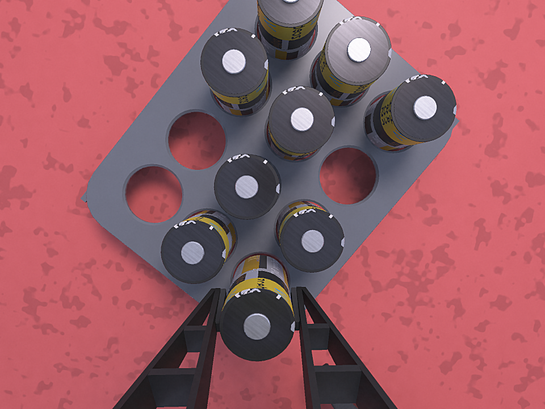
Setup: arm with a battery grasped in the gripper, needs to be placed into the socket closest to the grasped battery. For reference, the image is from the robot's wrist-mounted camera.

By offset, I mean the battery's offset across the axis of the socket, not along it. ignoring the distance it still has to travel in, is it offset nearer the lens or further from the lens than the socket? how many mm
nearer the lens, 1 mm
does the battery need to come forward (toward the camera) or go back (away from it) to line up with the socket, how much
back, 1 mm
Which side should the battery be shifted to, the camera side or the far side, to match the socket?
The far side, 1 mm.
